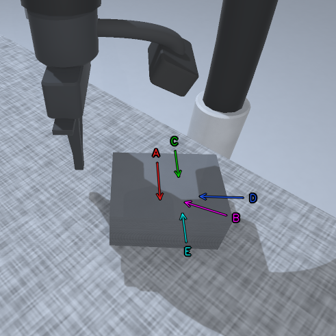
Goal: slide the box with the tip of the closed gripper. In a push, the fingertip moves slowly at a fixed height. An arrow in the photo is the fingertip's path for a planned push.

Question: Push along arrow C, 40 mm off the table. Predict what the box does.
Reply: It slides, and turns clockwise by about 10° (seen from above).
